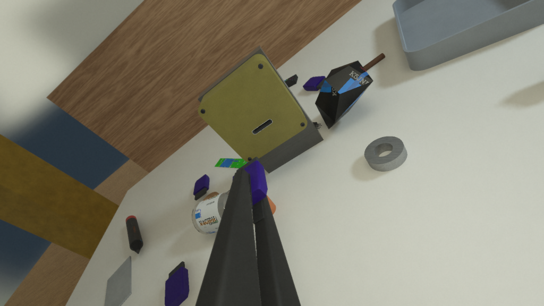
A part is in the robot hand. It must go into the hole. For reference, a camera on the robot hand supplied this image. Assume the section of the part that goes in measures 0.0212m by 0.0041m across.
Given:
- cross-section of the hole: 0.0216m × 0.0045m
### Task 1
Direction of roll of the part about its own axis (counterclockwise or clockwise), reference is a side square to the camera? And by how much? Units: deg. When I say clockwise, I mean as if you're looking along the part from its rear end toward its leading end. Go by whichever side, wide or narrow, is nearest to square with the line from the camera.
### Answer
counterclockwise, 35 deg
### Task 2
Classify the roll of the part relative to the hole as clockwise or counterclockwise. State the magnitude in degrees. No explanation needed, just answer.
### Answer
0 deg
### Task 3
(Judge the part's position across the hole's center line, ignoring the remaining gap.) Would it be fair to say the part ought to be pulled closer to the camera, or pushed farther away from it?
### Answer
pulled
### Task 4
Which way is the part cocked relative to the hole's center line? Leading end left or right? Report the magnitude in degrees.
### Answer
left, 2 deg
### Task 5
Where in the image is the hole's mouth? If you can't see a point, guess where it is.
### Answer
(262, 126)
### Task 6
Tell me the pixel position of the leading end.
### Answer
(247, 165)
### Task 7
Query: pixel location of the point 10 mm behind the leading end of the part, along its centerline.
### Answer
(248, 172)
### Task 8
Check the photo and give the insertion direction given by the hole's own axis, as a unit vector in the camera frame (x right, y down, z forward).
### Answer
[-0.07, -0.55, 0.83]
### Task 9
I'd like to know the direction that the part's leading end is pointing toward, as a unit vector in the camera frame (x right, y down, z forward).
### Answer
[-0.11, -0.49, 0.86]
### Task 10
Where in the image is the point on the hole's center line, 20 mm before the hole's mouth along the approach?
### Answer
(263, 137)
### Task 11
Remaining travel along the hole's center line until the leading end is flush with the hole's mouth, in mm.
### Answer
44.3 mm
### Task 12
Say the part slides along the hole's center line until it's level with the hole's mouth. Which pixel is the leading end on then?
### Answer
(247, 137)
